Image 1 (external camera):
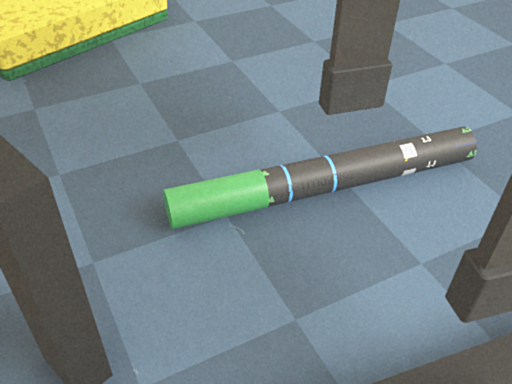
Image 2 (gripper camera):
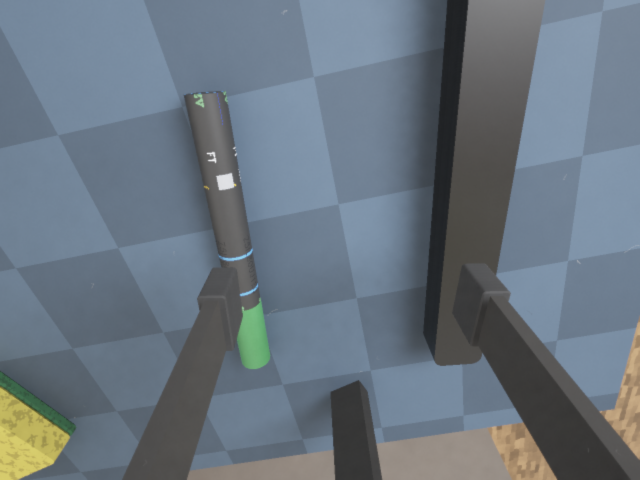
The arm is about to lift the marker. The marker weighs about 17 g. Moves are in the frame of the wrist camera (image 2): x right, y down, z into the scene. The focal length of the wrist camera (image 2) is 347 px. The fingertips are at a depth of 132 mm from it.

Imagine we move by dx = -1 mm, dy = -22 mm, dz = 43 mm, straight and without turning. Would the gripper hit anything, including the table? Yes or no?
Yes

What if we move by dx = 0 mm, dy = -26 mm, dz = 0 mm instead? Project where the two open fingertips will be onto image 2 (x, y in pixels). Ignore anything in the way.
[240, 224] and [456, 221]

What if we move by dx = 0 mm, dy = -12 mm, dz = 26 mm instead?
[253, 257] and [433, 254]

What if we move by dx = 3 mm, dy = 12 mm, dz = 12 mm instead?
[255, 317] and [452, 314]

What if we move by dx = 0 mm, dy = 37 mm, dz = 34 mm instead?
[256, 361] and [428, 357]

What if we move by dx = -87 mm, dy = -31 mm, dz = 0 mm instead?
[10, 212] and [228, 209]

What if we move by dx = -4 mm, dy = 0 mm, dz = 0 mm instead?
[229, 292] and [445, 288]

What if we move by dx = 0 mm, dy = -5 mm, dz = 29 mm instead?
[254, 272] and [431, 269]
